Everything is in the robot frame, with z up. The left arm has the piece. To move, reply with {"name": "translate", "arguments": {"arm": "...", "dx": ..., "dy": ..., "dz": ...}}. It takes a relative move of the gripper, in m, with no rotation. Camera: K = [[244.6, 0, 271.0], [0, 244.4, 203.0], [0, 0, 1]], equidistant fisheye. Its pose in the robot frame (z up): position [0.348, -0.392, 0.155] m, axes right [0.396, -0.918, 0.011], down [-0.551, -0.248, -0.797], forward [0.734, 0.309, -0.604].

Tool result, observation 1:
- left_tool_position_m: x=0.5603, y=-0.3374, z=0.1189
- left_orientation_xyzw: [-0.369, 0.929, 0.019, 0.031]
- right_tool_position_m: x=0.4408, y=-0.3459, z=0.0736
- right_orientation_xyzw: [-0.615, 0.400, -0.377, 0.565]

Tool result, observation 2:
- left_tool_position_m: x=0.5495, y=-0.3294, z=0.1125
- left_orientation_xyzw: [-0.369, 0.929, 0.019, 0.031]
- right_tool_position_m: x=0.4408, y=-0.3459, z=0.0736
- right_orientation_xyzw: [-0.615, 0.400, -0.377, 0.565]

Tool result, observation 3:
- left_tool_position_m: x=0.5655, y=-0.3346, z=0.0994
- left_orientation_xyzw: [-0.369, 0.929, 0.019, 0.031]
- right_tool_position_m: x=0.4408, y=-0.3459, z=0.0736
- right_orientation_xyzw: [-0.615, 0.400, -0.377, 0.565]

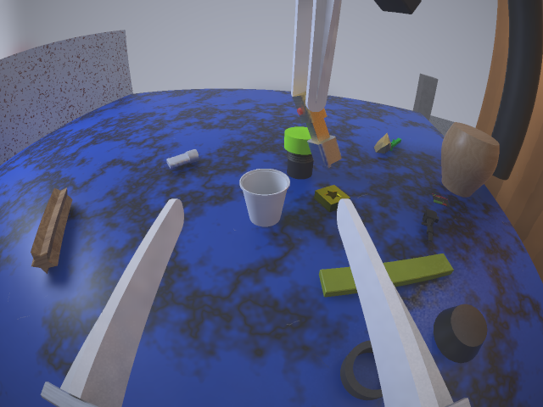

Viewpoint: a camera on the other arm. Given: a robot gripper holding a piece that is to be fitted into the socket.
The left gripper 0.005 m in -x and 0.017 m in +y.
{"name": "translate", "arguments": {"arm": "left", "dx": -0.0050, "dy": 0.0170, "dz": 0.0000}}
